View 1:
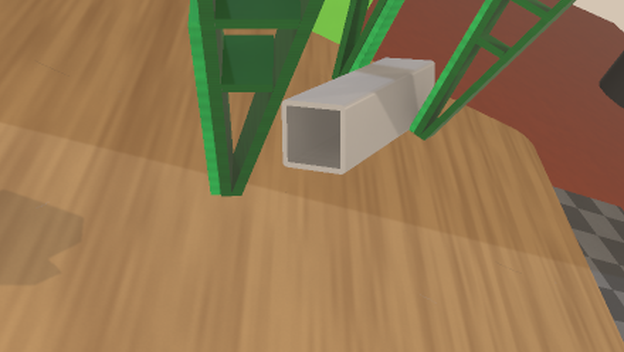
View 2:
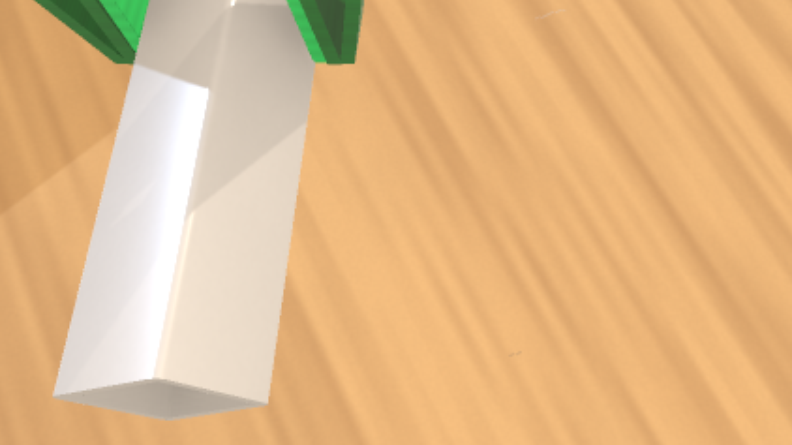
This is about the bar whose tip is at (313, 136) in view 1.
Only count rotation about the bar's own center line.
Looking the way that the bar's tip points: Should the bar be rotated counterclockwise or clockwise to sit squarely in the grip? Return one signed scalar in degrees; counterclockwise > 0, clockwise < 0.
28
